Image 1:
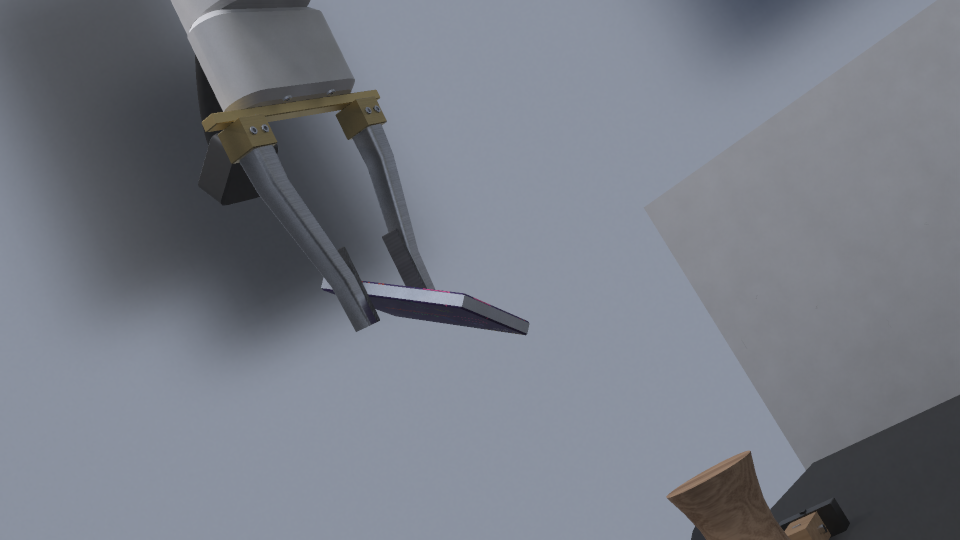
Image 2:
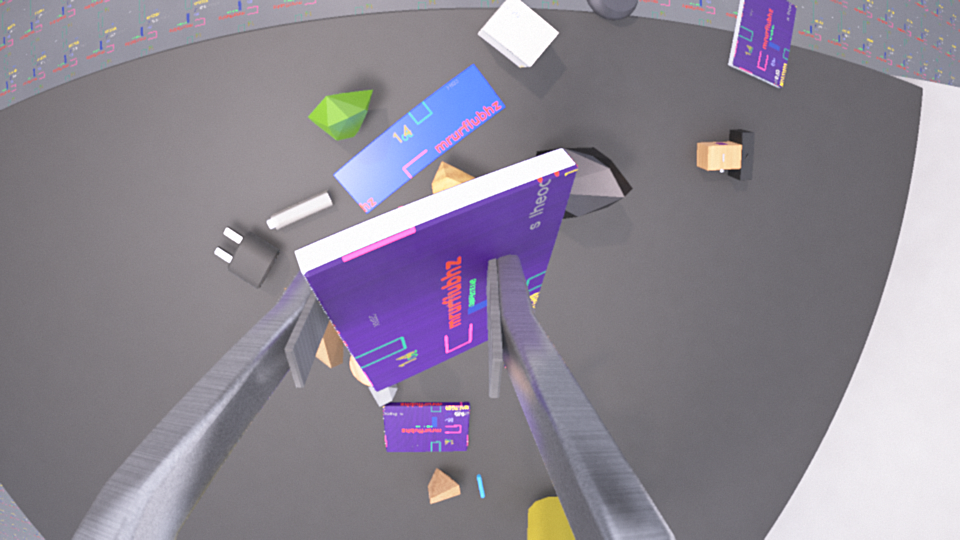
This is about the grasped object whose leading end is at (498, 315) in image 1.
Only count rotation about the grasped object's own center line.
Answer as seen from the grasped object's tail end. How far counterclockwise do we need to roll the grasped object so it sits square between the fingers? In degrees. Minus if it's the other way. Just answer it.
-29
